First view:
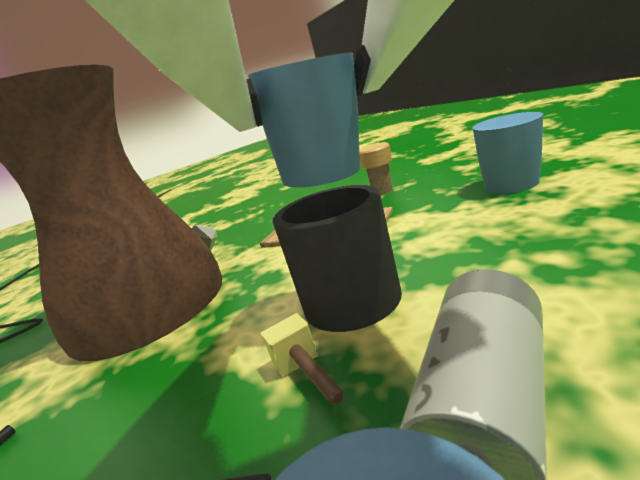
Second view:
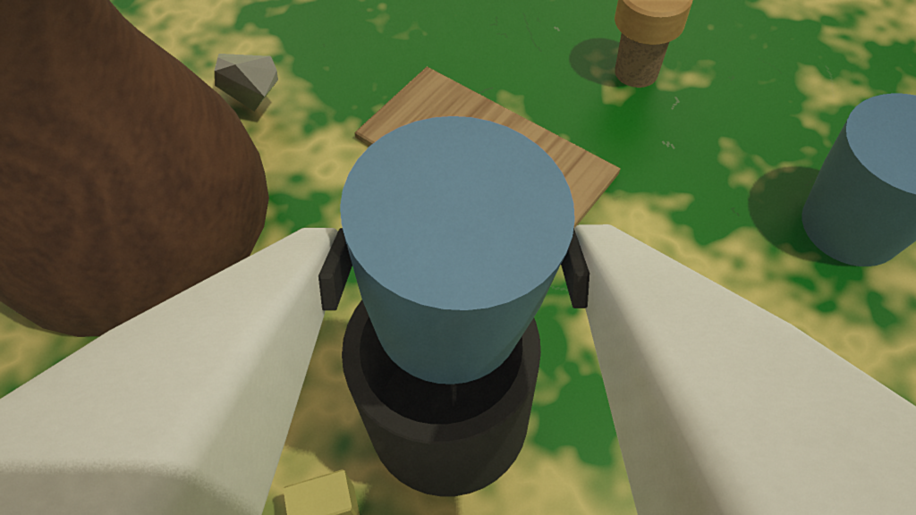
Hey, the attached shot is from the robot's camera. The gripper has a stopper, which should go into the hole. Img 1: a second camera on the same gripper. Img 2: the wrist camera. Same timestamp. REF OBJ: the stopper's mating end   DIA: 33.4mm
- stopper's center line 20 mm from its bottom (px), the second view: (453, 263)
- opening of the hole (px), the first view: (324, 204)
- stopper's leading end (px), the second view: (448, 313)
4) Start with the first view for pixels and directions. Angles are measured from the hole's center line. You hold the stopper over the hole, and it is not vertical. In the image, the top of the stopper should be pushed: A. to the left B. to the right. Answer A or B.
A
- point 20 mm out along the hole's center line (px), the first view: (310, 152)
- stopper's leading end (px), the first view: (321, 175)
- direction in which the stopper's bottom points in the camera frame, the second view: [-0.06, 0.51, 0.86]
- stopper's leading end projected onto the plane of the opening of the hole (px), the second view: (450, 337)
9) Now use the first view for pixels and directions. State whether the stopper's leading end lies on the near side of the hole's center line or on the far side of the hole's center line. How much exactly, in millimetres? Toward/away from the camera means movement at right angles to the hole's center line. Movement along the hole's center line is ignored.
far side, 2.1 mm
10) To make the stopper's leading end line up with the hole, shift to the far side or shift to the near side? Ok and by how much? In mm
near side, 2.1 mm
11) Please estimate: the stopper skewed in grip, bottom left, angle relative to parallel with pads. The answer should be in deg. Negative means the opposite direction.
+4
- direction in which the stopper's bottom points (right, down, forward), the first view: [0.19, 0.90, 0.39]
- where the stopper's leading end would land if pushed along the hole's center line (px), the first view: (328, 201)
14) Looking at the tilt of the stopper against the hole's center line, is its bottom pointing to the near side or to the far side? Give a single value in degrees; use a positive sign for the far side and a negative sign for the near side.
+1
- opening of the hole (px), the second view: (441, 344)
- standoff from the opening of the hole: 10.6 mm
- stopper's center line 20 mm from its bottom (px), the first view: (310, 119)
